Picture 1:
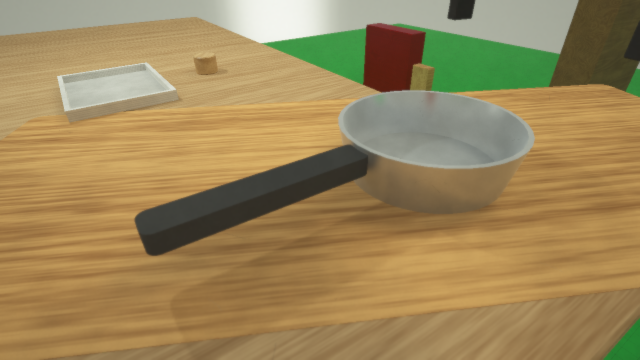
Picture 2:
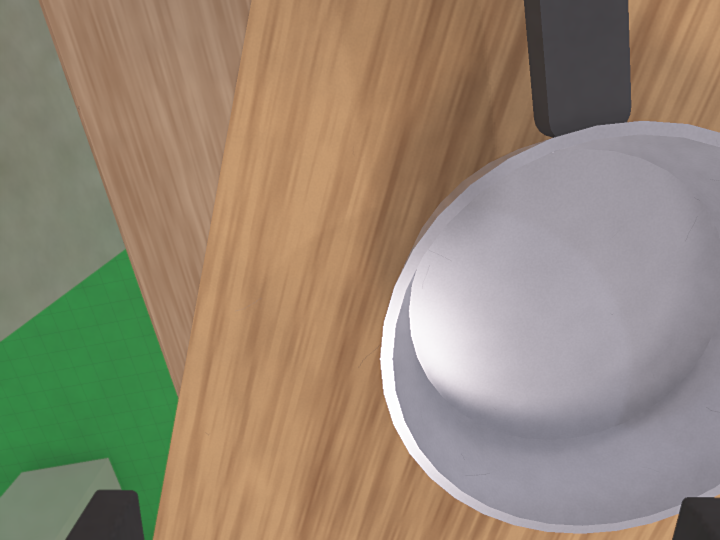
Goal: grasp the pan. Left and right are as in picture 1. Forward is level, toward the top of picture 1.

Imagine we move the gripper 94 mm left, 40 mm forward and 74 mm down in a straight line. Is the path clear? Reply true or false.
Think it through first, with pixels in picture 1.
Path of the gripper's tip: [530, 33] to [331, 138]
Height above the table: 114 mm to 39 mm
Nothing is in the way.
Answer: true
